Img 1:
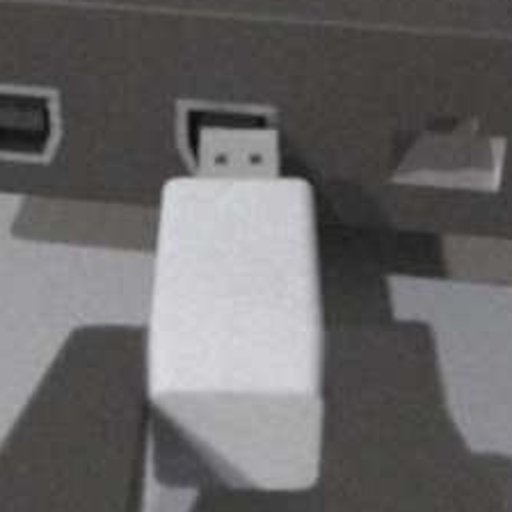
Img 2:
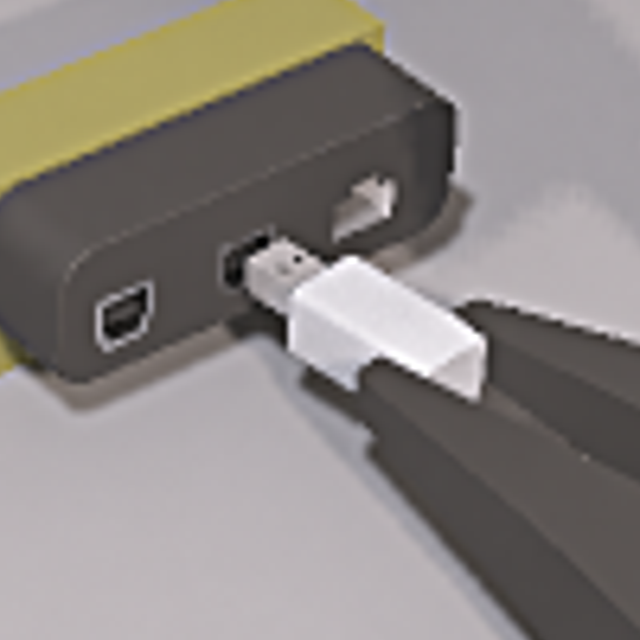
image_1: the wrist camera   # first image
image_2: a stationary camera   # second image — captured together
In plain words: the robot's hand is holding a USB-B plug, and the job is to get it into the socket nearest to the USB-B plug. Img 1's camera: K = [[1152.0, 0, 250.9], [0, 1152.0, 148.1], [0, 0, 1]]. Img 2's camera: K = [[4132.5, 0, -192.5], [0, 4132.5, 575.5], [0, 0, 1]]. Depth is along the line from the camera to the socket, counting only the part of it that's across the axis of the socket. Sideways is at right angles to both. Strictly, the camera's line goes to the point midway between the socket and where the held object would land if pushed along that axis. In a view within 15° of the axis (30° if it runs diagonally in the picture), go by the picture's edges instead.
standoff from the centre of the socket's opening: 2.1 mm
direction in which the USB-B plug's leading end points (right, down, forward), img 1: [0.00, -0.58, 0.82]
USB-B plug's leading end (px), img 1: [238, 156]

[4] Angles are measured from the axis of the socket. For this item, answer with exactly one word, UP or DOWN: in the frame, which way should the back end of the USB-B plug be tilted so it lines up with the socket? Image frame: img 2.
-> DOWN

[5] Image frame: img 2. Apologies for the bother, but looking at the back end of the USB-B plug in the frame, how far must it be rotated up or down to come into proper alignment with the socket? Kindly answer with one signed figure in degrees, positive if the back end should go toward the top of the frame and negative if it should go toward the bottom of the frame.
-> -5°
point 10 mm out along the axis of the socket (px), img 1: [213, 196]

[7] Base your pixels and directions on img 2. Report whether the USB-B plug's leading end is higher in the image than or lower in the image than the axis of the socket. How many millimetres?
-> 1.0 mm higher
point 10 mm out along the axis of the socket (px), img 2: [287, 294]
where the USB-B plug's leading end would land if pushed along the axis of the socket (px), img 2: [254, 260]
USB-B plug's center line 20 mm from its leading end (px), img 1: [237, 279]

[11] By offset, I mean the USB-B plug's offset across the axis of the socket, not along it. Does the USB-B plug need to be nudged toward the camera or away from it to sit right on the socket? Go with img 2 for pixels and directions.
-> Toward it

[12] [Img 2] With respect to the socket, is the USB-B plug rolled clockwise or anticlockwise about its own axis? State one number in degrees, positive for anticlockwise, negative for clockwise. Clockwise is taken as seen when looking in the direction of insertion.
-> 0
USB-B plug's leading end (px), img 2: [262, 267]
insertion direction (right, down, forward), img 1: [0.12, -0.57, 0.81]
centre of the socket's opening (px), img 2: [245, 262]

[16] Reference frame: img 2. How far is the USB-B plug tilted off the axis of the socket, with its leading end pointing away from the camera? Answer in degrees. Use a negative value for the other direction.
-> -5
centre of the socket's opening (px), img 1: [226, 141]
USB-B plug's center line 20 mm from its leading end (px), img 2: [357, 325]
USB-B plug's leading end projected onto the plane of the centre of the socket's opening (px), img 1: [241, 145]
